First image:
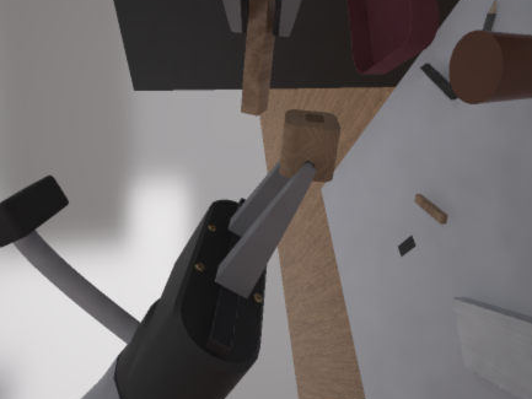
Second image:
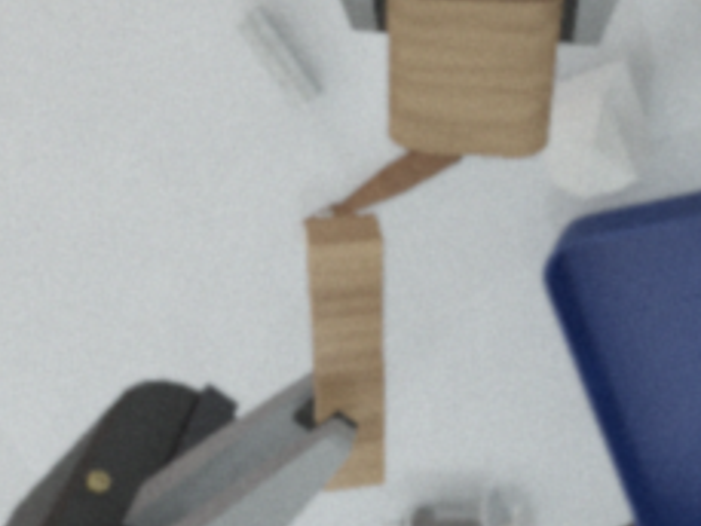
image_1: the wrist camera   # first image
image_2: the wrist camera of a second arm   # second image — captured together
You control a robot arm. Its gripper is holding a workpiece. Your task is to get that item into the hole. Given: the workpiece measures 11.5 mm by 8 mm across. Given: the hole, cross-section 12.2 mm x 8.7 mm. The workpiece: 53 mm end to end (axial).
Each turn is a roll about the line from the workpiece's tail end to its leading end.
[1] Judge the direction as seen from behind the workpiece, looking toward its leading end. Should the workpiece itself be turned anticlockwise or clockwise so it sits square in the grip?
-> anticlockwise
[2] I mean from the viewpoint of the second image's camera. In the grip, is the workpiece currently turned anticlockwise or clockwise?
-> anticlockwise
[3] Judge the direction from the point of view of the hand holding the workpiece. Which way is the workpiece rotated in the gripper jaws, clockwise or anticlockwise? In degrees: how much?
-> 18.6° clockwise
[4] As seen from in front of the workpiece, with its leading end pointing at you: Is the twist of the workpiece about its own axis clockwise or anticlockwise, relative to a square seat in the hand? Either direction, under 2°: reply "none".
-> anticlockwise
